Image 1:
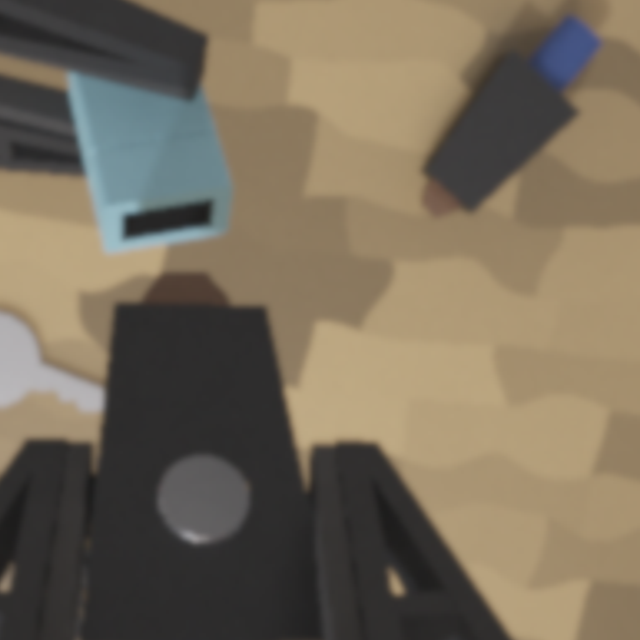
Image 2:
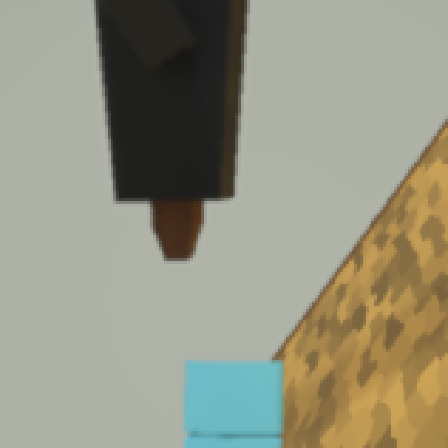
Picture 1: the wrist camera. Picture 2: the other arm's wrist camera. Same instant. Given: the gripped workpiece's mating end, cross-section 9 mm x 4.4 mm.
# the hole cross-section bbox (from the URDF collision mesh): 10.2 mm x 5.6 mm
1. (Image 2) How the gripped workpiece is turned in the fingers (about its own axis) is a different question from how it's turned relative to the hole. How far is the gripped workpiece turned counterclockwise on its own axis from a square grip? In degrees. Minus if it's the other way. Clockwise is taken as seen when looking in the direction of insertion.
-7
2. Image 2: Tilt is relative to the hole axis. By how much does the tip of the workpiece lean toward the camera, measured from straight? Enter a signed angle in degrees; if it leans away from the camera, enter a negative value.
-11°
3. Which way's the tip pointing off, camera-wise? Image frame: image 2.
Away from the camera.
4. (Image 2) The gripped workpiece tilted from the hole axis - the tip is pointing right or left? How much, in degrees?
Right, 2°
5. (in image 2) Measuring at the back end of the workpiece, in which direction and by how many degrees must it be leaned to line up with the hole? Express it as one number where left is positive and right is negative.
-2°
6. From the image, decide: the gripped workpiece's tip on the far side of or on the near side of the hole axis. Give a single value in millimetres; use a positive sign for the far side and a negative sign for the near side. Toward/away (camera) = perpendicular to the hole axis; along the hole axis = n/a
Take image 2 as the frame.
-0.7
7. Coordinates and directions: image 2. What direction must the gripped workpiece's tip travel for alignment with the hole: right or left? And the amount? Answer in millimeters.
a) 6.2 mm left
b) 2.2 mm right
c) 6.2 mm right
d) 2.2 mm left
c
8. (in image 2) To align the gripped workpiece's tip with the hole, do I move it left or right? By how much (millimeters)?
Right, 6.2 mm
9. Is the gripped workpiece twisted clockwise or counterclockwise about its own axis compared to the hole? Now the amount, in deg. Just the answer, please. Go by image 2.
Clockwise, 4°
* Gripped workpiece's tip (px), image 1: [182, 277]
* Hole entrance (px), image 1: [167, 220]
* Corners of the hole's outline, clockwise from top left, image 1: [122, 214], [213, 199], [210, 226], [122, 241]
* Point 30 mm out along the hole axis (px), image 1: [231, 465]
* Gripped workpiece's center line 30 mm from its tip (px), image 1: [195, 552]
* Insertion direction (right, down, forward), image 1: [-0.24, -0.83, 0.50]
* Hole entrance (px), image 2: [235, 363]
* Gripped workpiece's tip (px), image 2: [179, 258]
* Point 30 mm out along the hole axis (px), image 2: [240, 88]
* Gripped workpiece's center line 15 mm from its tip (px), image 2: [177, 117]
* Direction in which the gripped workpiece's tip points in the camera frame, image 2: [0.01, 0.99, 0.11]
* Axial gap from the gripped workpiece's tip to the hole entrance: 11.0 mm
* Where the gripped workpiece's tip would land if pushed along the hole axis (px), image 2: [177, 361]
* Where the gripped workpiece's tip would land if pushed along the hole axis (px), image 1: [160, 191]
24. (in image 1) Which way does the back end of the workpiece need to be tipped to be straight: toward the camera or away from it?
The back end needs to be tipped away from the camera.
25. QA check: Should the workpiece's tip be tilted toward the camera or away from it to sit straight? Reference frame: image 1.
The tip should be tilted 3° toward the camera.
